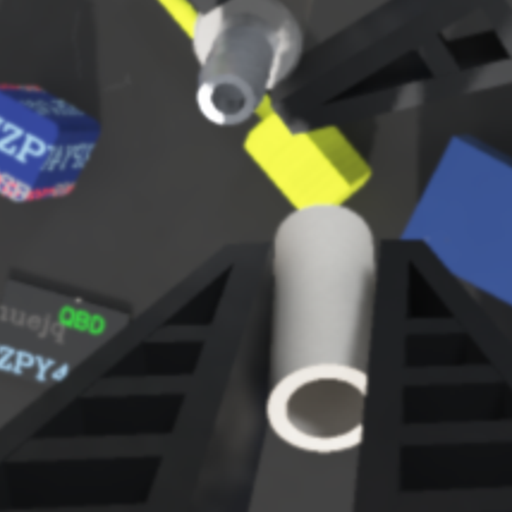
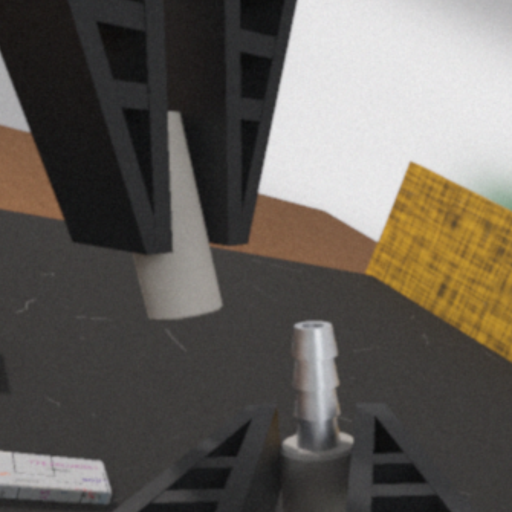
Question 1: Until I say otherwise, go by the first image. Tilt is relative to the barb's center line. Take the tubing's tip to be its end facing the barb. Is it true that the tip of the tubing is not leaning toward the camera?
No
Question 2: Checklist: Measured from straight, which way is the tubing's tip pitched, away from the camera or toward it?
The tip is pitched 6° toward the camera.
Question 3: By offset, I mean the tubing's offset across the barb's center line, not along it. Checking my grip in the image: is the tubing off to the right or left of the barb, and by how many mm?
Right, 15.1 mm
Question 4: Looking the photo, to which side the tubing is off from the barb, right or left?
Right
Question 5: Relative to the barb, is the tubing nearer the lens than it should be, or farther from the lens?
Farther
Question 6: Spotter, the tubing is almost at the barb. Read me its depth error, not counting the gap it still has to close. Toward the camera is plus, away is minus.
-15.4 mm
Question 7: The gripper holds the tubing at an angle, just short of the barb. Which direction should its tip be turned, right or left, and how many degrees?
Right, 5 degrees
